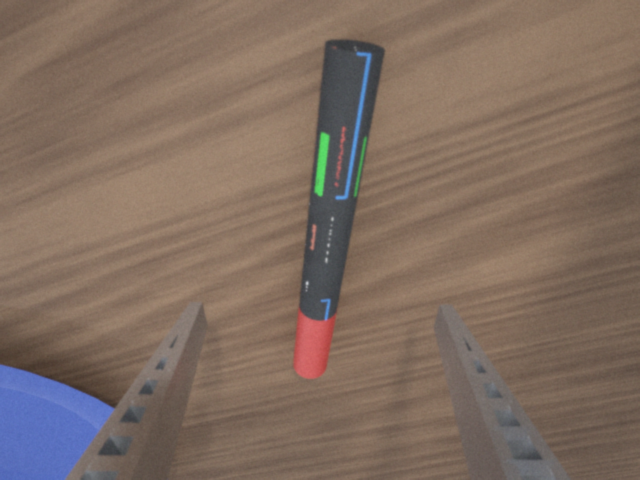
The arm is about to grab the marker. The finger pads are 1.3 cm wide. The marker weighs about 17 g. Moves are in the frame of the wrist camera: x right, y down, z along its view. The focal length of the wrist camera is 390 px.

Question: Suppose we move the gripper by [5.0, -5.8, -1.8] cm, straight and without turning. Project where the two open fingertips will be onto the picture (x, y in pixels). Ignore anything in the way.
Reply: [341, 147] and [607, 149]

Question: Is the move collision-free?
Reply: No

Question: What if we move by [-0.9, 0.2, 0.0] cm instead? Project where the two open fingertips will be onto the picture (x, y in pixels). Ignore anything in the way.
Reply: [179, 320] and [411, 322]

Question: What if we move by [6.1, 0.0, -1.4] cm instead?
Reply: [373, 322] and [630, 324]

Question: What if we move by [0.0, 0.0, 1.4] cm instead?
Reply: [215, 307] and [425, 309]

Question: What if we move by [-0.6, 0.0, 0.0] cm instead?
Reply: [187, 314] and [419, 316]

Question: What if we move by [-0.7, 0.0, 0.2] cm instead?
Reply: [187, 313] and [416, 315]

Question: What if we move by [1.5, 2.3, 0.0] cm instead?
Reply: [245, 377] and [476, 379]
